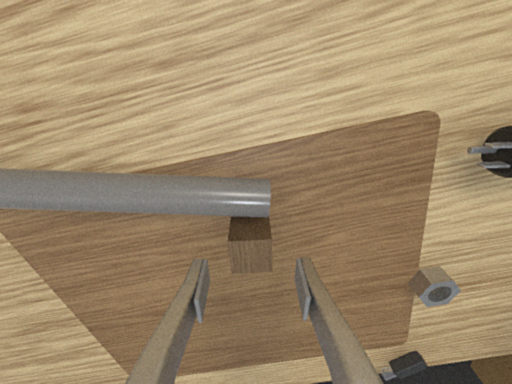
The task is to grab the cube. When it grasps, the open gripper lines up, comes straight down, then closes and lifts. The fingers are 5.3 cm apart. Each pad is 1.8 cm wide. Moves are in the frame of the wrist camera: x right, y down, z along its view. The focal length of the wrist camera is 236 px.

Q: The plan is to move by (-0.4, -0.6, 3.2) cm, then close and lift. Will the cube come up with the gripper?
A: Yes

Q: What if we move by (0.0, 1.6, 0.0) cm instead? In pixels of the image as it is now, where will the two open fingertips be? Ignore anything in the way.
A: (209, 296) and (295, 294)

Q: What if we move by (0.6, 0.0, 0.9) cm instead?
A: (221, 265) and (302, 263)

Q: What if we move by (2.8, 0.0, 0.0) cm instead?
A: (255, 269) and (341, 268)

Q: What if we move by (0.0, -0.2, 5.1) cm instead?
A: (221, 246) and (285, 245)

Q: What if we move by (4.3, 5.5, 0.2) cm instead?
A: (278, 357) and (362, 355)

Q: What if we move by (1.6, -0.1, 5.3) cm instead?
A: (240, 248) and (303, 247)
